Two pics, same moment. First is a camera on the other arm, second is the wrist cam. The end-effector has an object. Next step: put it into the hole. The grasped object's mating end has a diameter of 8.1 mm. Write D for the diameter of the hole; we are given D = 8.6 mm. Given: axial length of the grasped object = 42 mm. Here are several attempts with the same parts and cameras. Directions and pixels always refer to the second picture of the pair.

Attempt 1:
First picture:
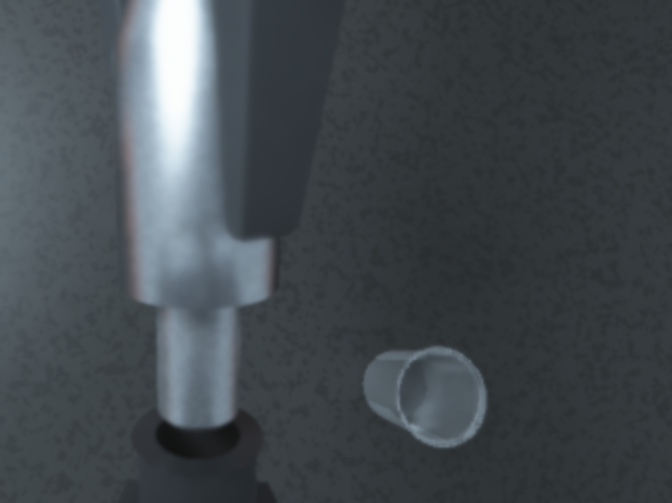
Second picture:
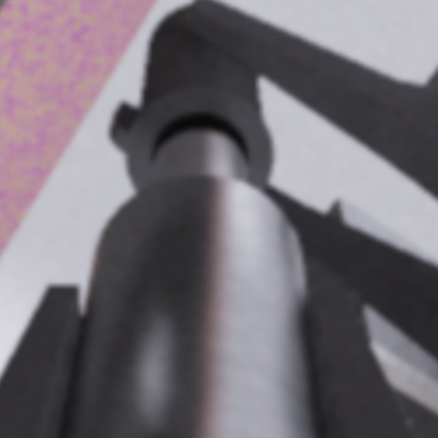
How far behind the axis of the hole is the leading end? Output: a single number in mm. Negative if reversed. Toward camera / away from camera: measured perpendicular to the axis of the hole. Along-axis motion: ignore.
-0.1
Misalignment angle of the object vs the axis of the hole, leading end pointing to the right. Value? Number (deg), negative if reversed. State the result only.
0
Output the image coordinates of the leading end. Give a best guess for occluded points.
x=199, y=167
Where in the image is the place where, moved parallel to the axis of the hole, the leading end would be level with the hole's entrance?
x=199, y=155

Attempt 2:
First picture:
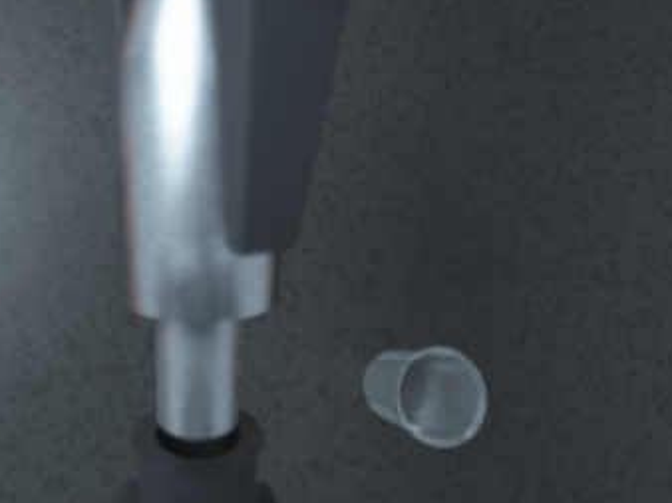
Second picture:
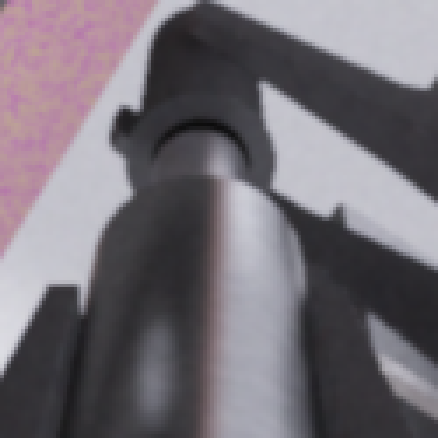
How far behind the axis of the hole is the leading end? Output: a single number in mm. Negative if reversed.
0.0
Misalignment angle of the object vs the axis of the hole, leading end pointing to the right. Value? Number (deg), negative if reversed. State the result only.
0
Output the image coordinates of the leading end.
x=199, y=167
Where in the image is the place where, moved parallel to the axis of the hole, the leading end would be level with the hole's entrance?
x=199, y=162

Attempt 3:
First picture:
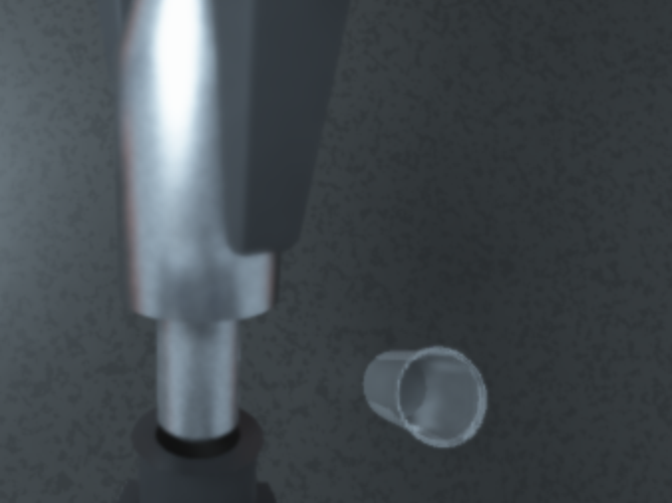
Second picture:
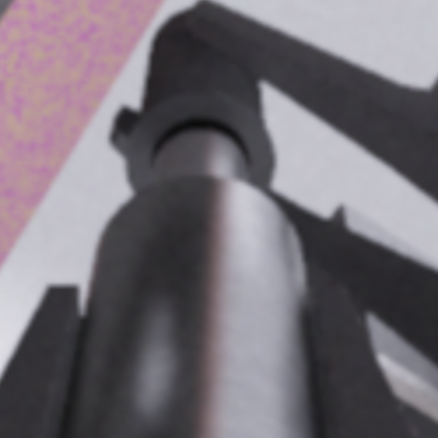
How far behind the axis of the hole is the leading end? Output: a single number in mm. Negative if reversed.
-0.1
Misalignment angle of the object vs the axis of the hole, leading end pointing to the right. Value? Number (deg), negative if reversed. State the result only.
0
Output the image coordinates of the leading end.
x=200, y=166
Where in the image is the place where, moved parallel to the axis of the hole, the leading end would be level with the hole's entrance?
x=200, y=161
